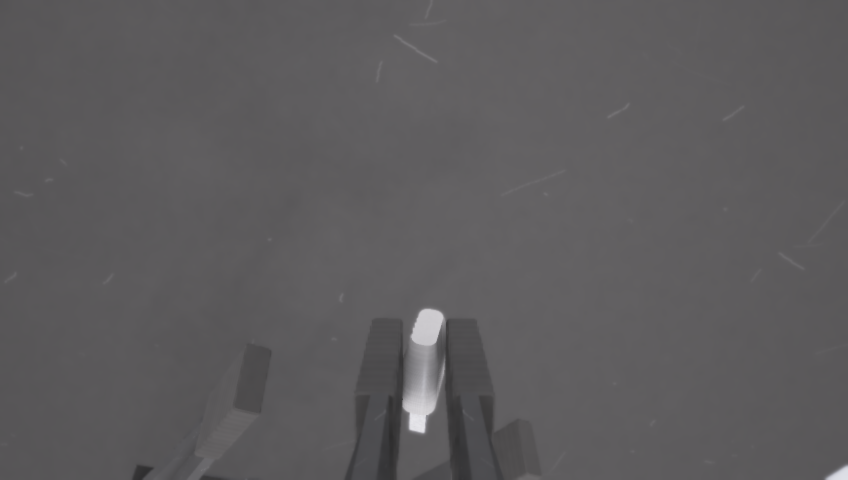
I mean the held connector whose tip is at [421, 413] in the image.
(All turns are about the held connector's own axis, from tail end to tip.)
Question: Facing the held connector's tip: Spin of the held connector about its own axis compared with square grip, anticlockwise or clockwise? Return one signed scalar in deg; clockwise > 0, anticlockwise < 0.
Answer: -13.0

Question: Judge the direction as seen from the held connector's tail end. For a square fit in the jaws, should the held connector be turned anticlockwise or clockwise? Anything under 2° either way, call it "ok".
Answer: anticlockwise

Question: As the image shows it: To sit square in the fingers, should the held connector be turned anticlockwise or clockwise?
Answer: anticlockwise
